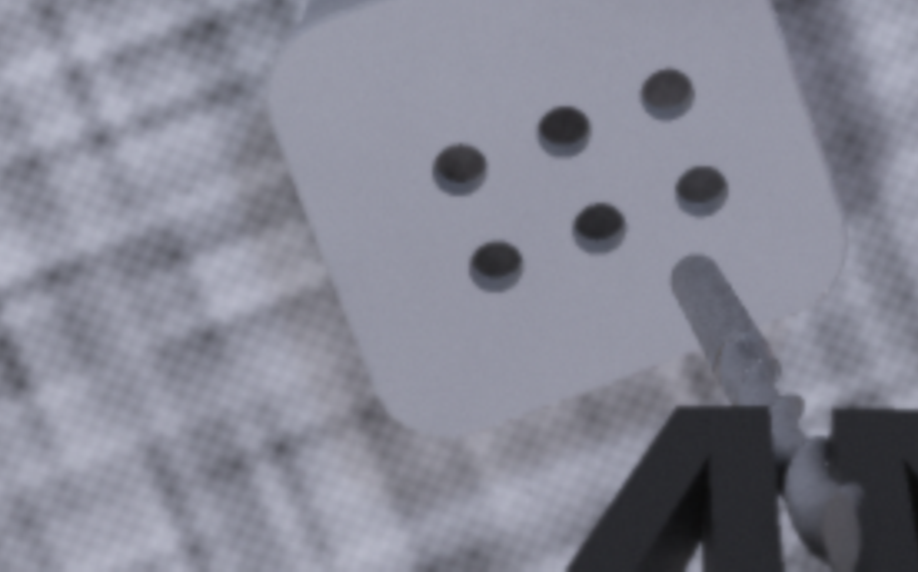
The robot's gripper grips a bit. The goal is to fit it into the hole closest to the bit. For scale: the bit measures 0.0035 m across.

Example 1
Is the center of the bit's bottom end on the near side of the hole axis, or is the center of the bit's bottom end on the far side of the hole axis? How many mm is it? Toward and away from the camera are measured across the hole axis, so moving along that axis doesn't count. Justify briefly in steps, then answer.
Leading end at (695, 279), hole at (667, 95)
Gap along the axis ≈ 36.5 mm
Pushed straight in, it lands at (667, 93)
Its miss has a component of 1.2 px to the near side
Scale that way ≈ 11.58 px/mm
Offset = 1.2 / 11.58 = 0.1 mm
Answer: Near side, 0.1 mm
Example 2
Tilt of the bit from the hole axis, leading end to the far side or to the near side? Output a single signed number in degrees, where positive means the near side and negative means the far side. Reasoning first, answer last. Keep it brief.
If it were straight, the bit would be seen about 24° from end-on
It's seen about 12° from end-on
Its tail end leans 24 - 12 = 12° to the near side, so its leading end points to the far side
Answer: -12
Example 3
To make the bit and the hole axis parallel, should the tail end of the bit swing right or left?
Left
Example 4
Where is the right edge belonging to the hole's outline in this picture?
(694, 90)
